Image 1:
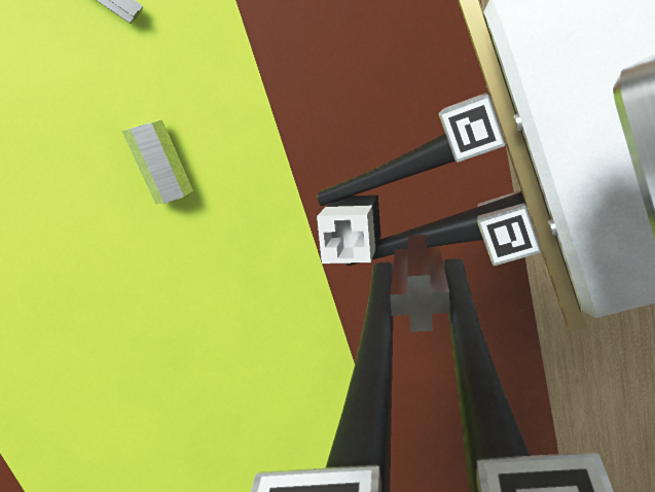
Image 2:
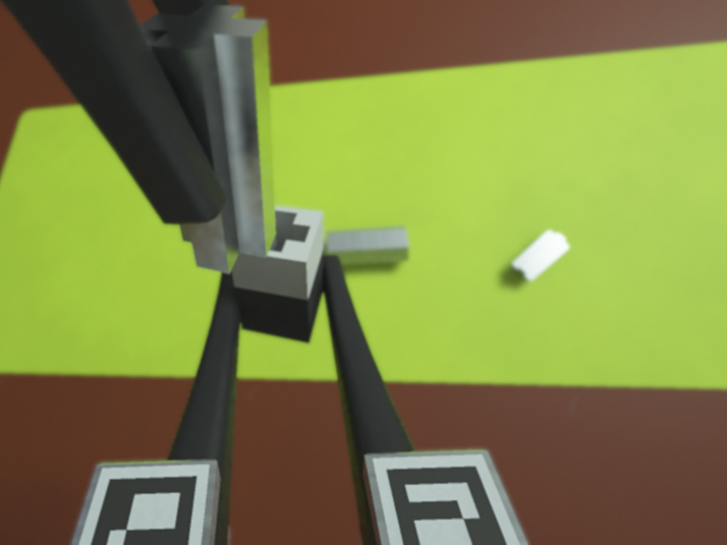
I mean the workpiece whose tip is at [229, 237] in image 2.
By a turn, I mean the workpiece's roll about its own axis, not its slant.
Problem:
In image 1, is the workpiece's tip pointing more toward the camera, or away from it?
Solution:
away
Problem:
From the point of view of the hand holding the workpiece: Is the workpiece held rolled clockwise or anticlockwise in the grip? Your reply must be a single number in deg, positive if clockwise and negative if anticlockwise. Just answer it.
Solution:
0
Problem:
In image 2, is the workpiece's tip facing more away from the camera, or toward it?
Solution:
away
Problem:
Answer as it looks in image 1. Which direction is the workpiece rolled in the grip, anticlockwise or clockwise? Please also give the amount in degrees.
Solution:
0 degrees
